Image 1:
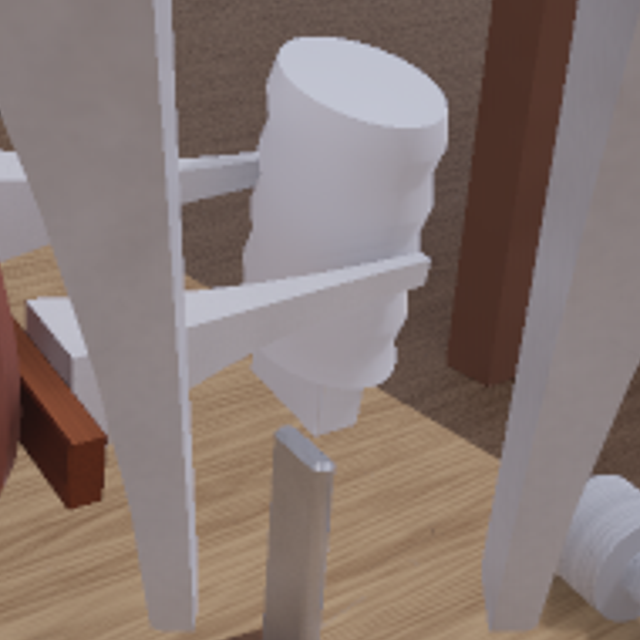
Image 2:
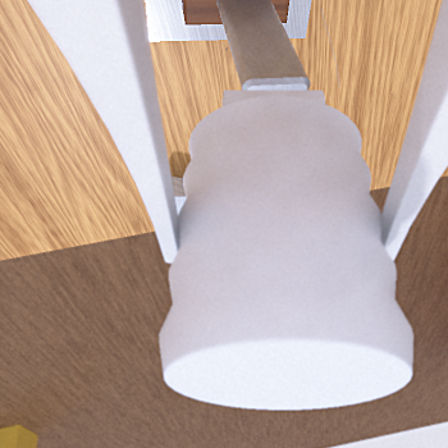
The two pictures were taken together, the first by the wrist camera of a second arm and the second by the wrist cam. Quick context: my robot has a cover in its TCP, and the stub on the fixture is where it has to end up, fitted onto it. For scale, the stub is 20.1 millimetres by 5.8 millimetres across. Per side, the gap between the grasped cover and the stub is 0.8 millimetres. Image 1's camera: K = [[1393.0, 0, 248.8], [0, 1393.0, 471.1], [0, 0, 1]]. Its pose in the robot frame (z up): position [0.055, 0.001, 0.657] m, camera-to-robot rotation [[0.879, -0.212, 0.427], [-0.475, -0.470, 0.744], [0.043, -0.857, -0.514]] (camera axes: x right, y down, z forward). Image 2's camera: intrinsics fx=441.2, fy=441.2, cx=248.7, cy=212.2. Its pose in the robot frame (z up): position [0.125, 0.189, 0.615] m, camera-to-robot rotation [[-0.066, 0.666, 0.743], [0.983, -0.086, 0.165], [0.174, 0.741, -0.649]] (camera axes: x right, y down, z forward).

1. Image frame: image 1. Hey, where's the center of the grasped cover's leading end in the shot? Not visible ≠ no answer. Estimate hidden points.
(302, 396)
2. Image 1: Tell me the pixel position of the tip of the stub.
(304, 443)
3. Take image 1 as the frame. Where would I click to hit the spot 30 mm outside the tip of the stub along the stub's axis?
(314, 315)
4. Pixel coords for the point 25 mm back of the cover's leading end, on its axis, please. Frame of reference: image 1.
(321, 294)
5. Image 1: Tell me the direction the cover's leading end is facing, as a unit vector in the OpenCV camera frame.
[-0.12, 0.76, 0.64]
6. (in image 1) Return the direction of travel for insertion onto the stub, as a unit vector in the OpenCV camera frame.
[-0.04, 0.86, 0.51]
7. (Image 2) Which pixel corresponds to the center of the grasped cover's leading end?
(272, 107)
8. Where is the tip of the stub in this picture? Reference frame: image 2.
(277, 89)
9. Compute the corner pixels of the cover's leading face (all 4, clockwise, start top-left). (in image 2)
(222, 89), (324, 89), (319, 124), (224, 124)
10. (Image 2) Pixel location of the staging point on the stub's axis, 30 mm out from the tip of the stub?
(304, 159)
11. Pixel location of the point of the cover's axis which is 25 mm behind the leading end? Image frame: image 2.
(276, 175)
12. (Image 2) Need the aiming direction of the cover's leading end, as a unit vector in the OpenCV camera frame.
[0.01, -0.74, 0.67]
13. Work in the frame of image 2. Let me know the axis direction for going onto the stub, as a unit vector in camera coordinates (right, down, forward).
[-0.17, -0.74, 0.65]
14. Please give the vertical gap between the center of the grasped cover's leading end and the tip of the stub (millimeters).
15.0 mm
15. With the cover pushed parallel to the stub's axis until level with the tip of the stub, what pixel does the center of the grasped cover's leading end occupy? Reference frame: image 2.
(261, 75)
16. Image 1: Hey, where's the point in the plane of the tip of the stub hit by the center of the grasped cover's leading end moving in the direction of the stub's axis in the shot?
(297, 459)
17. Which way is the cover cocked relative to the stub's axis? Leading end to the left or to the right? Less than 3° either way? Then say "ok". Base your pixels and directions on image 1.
left
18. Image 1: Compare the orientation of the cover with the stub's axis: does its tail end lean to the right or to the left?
right
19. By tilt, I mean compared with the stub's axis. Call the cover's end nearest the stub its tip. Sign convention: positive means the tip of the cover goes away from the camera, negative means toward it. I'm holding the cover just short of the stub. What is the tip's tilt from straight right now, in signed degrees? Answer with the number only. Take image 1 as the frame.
8.9
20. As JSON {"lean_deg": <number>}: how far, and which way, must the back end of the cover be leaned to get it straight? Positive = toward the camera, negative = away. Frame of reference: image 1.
{"lean_deg": -8.9}
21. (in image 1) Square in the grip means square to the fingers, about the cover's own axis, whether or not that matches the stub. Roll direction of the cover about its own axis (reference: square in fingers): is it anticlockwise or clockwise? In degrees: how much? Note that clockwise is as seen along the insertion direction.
0.0°
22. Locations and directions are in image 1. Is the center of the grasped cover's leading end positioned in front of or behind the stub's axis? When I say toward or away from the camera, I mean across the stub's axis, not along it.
in front
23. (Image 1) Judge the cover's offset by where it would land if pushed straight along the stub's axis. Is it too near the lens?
Yes
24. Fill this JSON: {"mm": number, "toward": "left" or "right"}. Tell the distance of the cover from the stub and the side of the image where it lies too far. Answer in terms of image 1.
{"mm": 1.2, "toward": "left"}
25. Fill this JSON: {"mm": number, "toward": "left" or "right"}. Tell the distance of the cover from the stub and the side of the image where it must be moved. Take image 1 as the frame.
{"mm": 1.2, "toward": "right"}
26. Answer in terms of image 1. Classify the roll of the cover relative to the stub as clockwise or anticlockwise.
anticlockwise
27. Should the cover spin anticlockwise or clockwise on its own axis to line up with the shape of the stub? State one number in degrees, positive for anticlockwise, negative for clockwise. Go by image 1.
-4.1
